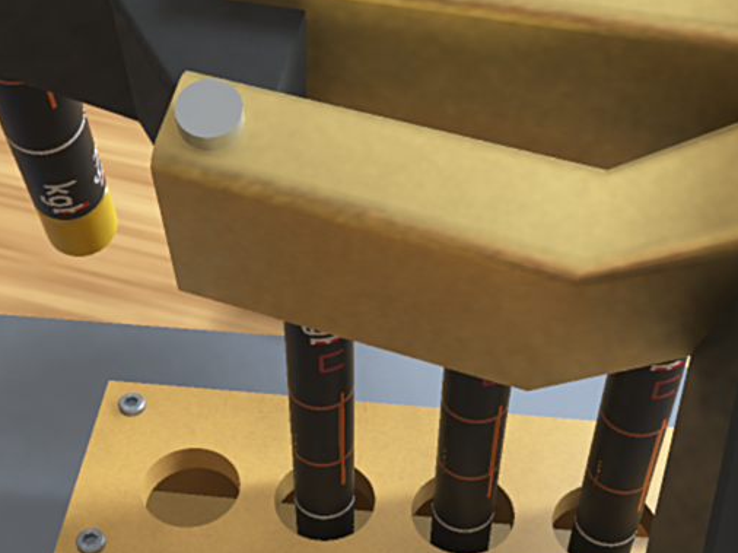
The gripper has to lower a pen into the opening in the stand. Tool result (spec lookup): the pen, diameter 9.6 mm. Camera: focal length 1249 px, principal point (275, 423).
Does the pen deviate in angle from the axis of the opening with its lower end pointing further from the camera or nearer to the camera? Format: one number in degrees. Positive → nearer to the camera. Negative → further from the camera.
-20.4
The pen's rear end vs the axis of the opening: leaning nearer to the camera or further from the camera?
Nearer
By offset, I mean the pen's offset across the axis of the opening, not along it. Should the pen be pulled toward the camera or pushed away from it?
pulled
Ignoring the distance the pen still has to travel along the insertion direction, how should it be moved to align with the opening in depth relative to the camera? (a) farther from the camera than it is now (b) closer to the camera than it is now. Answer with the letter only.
b
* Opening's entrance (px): (190, 486)
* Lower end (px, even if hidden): (82, 228)
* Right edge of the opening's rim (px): (239, 477)
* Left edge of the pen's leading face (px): (54, 233)
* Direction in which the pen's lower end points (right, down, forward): [0.03, 0.33, 0.94]
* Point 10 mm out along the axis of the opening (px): (184, 448)
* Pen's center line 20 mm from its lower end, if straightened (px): (54, 102)
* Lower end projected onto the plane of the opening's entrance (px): (135, 469)
